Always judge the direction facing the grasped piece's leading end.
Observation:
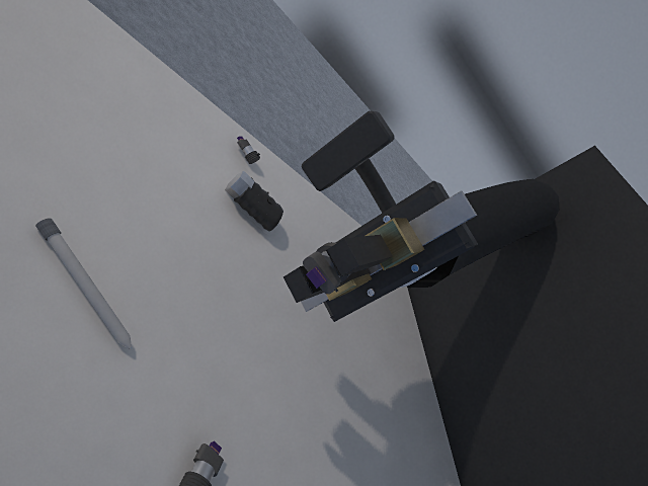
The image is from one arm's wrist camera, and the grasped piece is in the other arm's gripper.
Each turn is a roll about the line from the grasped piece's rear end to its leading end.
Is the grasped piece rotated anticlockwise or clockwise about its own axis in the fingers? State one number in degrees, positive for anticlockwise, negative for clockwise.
6
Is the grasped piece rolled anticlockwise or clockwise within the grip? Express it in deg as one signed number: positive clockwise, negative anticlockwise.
-6
